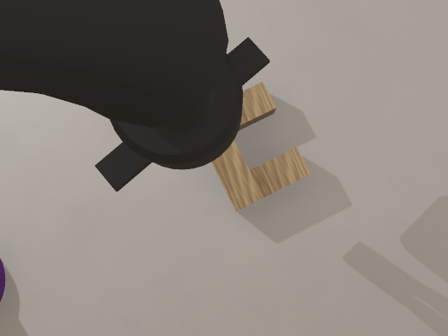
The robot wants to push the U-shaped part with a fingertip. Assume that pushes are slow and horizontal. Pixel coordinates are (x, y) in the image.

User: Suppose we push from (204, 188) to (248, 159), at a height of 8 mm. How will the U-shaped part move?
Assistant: It slides, and turns counterclockwise by about 20° (seen from above).
